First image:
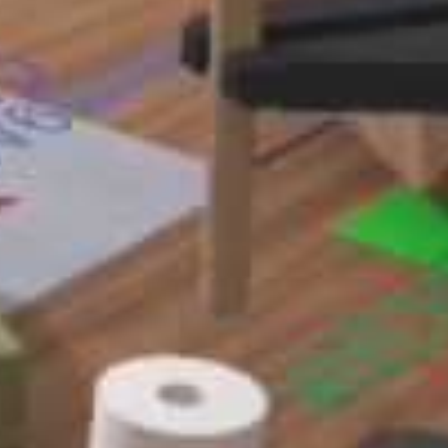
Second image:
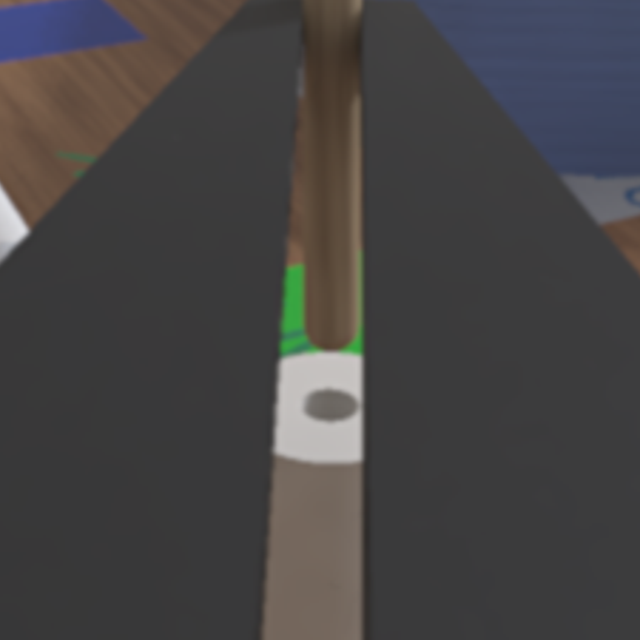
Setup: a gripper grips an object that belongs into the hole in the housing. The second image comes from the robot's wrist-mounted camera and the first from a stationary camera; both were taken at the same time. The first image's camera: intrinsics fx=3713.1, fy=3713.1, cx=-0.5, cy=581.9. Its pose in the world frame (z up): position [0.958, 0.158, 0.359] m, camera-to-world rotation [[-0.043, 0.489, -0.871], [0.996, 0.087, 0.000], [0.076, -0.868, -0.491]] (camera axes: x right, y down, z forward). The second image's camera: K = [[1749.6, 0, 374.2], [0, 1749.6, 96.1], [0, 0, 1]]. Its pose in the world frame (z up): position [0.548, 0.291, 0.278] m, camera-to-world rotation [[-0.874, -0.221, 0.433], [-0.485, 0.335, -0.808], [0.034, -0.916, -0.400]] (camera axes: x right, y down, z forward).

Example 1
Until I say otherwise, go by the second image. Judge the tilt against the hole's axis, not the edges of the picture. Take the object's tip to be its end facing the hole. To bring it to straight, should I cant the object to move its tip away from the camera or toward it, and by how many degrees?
Tip away from the camera, 6°

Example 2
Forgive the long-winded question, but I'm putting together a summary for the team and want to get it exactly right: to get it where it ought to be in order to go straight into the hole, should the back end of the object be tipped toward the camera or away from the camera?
Toward

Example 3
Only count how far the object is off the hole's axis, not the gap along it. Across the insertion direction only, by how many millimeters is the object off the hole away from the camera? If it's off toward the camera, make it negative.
-4.1 mm

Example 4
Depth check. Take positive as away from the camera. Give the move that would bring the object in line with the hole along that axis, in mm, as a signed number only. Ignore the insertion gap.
+4.1

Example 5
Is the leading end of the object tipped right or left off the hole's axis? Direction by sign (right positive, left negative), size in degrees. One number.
1

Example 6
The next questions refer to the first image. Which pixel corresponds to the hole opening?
(181, 394)

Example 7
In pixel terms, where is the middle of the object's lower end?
(224, 315)

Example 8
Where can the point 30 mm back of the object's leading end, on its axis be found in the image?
(234, 48)

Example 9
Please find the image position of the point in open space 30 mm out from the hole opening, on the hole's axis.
(211, 125)

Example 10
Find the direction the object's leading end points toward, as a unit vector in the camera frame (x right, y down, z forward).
[0.00, 0.84, 0.55]

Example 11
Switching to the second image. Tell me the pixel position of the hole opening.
(329, 405)

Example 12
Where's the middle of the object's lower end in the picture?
(331, 349)

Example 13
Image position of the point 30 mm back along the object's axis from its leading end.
(331, 14)

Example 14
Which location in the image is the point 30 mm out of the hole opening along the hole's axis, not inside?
(338, 102)

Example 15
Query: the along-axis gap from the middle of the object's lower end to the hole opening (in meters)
0.0084 m

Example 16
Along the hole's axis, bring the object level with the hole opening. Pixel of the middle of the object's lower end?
(329, 431)

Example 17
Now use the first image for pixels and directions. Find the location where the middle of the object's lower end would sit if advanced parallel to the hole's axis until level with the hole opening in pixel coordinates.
(216, 389)
